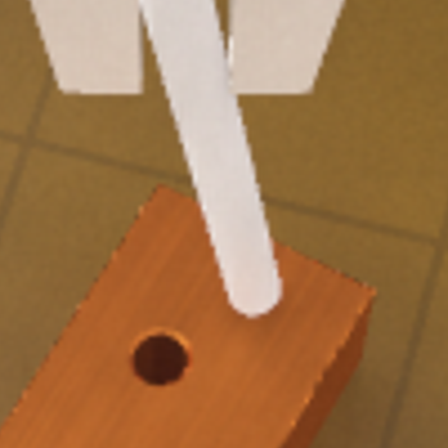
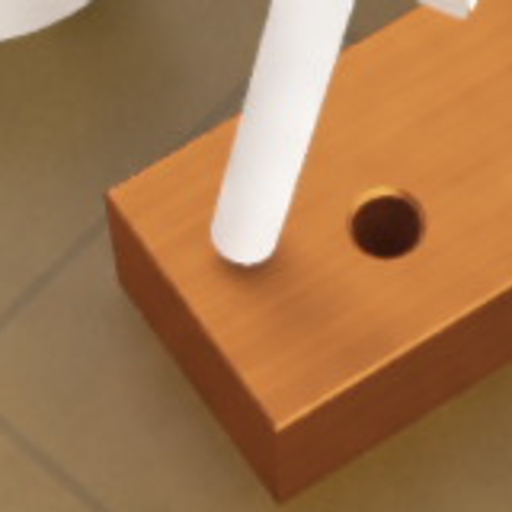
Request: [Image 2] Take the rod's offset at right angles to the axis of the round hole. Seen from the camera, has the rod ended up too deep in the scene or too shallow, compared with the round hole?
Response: Too shallow

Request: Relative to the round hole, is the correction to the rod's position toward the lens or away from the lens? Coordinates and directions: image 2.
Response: Away from the lens

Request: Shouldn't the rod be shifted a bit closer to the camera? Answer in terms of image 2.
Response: No

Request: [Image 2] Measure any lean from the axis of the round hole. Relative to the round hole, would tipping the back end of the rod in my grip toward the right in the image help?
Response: No

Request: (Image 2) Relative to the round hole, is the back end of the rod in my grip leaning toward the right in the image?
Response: Yes

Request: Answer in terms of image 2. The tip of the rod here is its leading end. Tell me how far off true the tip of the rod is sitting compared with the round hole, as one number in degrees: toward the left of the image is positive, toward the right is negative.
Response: 10.5°

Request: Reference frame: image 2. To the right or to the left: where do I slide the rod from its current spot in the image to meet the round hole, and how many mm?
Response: To the right, 11.6 mm

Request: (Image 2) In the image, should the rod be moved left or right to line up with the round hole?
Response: Right

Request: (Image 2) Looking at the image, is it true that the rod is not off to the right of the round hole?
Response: Yes
